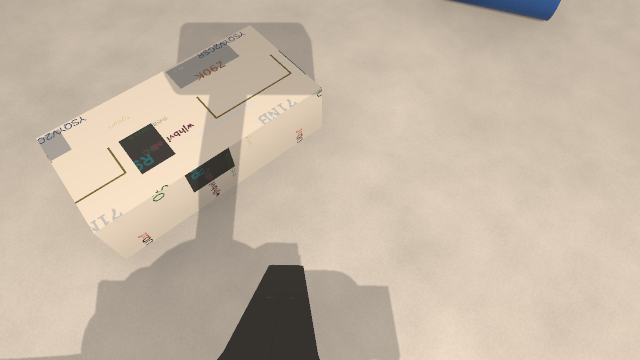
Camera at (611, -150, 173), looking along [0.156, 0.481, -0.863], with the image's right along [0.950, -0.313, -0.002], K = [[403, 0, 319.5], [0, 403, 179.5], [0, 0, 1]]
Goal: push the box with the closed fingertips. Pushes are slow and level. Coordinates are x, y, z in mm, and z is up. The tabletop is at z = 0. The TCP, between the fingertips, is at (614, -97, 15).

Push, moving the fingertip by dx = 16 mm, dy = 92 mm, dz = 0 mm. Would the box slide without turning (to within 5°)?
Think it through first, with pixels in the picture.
The push goes from (286, 270) to (267, 96).
In the picture, it goes mostly up.
The center of mass is at (193, 132).
The push's line passes right of the center of mass.
Pushing up, right of the center of mass, turns it counterclockwise.
Answer: No.

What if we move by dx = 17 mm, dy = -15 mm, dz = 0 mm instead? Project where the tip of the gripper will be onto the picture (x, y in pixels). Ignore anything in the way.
(339, 293)
